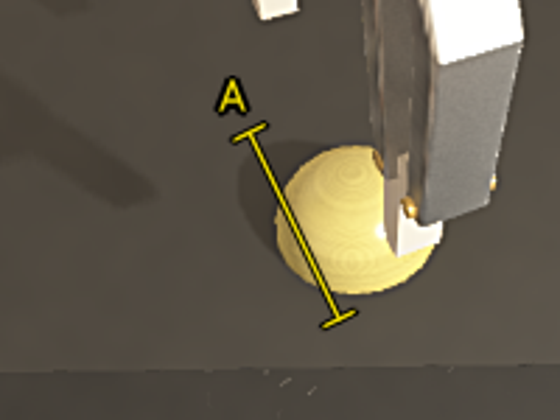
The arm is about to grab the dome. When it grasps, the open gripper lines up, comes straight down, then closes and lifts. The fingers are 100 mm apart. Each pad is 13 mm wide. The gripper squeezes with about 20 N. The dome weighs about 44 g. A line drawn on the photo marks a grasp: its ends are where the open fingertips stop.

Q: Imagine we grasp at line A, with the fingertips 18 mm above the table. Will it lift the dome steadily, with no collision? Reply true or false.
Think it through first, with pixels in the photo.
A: Open fingertips: (249, 132) and (339, 319)
Way in: clear.
The fingers overlap it by 8 mm from their tips.
They meet a corner or a slope.
That's too steep for friction to hold.
Answer: false
